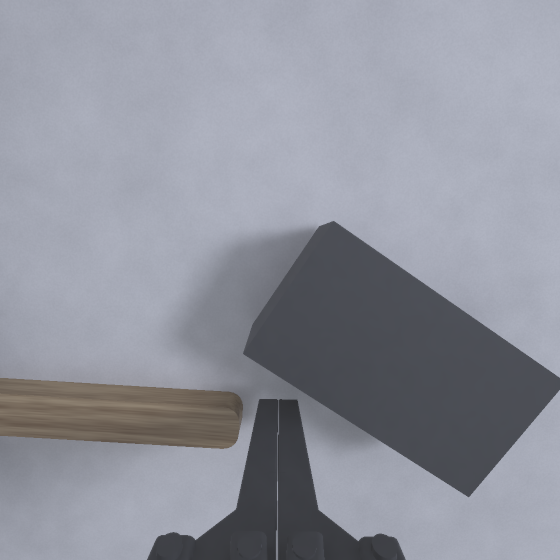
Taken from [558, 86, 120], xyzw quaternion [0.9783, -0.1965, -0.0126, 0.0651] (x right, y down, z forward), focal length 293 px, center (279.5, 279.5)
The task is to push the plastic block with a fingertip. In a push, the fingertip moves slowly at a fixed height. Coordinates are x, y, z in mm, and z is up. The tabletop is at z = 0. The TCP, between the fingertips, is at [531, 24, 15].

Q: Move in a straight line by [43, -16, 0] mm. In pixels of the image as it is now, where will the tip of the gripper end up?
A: [396, 412]

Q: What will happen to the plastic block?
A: It slides, and turns counterclockwise by about 20° (seen from above).
